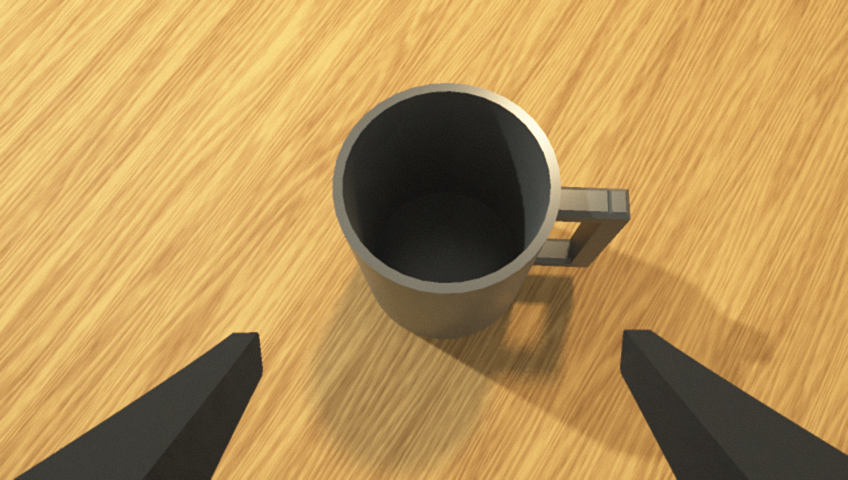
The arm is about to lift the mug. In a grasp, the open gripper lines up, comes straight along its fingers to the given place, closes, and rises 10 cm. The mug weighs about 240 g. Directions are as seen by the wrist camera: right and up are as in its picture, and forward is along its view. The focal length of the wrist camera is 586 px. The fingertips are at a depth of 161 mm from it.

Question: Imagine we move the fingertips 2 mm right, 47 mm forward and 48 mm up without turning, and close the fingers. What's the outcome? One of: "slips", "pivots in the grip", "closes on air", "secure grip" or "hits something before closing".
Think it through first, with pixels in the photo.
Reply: Open fingertips: (302, 193) and (582, 189)
Their height above the table: 94 mm
Way in: clear.
The fingers overlap it by 10 mm from their tips.
Width at the pads: 79 mm
Once gripped, the pads press on it head-on.
Weight: about 240 g
Center of mass: (459, 234)
The pads can hold that.
Answer: secure grip

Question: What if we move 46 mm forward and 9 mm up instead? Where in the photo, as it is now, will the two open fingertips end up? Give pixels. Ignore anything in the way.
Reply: (297, 302) and (577, 300)

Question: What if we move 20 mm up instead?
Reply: (261, 281) and (621, 278)

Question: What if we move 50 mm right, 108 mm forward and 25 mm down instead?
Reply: (433, 361) and (650, 360)
